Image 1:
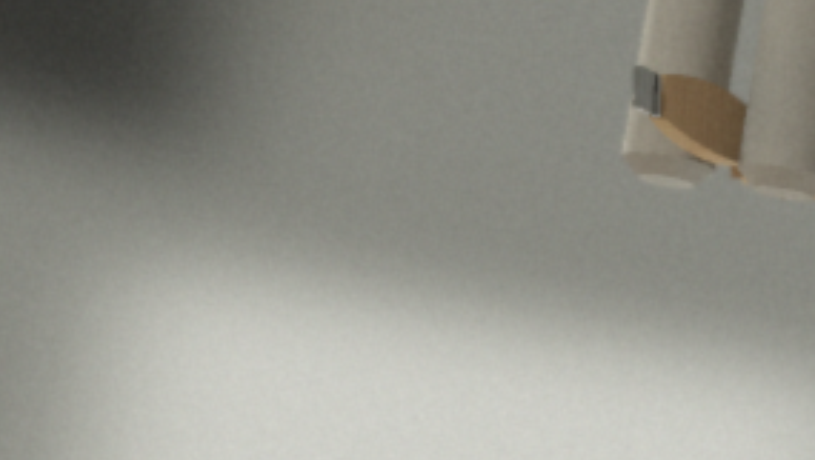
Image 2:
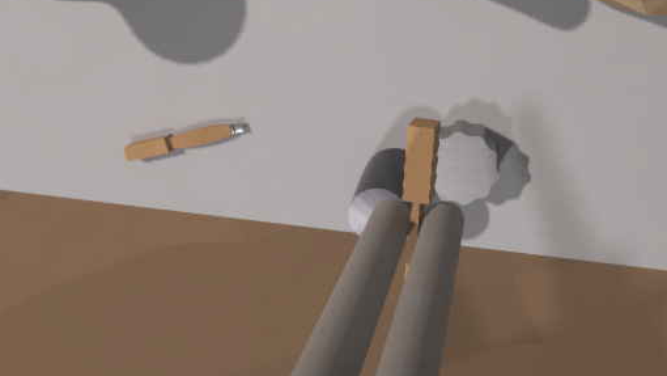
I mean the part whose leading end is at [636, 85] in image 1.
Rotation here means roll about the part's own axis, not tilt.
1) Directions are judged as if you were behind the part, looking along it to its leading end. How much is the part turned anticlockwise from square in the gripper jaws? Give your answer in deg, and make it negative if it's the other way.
-7
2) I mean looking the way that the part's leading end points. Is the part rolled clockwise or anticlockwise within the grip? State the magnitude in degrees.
7° clockwise
